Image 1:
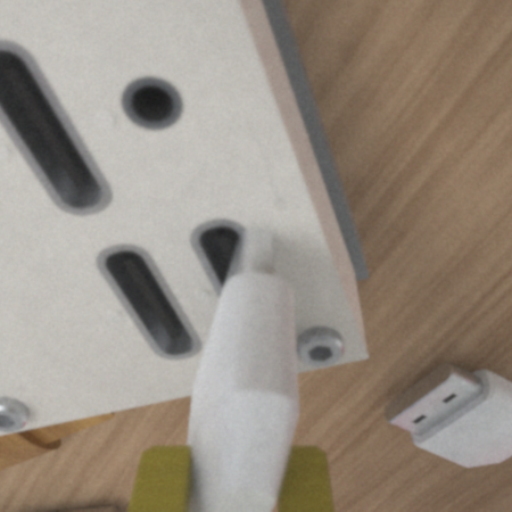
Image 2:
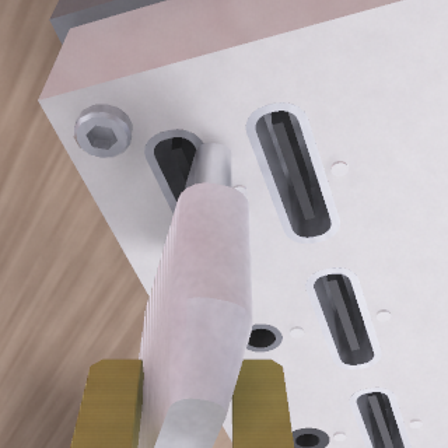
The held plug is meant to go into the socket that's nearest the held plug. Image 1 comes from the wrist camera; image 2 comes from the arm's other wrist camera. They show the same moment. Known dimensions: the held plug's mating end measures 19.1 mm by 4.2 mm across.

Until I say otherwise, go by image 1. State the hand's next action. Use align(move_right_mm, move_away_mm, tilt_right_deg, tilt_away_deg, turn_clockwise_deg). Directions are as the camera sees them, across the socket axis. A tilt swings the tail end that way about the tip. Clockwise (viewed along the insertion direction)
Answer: align(0.1, 0.2, 0, 0, -32)
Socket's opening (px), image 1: (241, 284)
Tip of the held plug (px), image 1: (241, 284)
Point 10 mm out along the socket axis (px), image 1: (239, 350)
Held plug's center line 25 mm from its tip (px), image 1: (234, 484)
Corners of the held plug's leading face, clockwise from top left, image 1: (242, 224), (277, 231), (240, 336), (209, 331)
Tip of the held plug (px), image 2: (197, 203)
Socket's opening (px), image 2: (197, 201)
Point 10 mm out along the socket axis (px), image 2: (193, 265)
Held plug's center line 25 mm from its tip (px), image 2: (185, 401)
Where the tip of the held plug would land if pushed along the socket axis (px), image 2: (197, 202)
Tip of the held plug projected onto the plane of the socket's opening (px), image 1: (241, 283)
